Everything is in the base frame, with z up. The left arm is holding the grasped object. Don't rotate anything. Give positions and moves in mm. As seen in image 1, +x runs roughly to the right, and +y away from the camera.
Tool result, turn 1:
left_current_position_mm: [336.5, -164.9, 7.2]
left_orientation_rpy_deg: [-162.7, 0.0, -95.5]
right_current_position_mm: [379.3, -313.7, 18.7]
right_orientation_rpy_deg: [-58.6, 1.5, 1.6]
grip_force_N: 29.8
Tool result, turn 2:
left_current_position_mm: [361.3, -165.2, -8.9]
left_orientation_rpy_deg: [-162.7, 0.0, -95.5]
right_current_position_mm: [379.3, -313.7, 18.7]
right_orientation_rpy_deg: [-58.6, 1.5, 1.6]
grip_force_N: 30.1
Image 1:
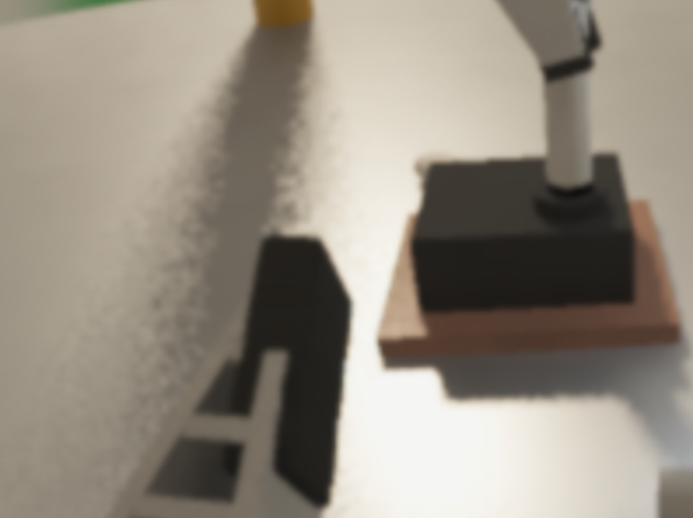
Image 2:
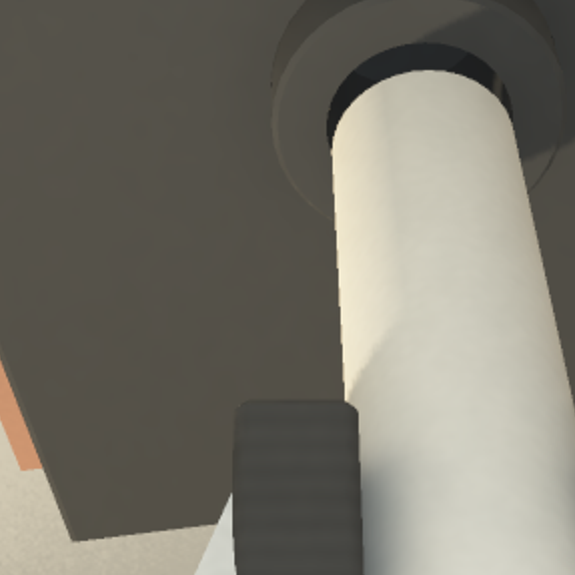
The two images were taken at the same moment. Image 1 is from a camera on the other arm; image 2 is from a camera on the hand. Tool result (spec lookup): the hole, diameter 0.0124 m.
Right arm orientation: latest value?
[-58.6, 1.5, 1.6]
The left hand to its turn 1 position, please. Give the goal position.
[336.5, -164.9, 7.2]
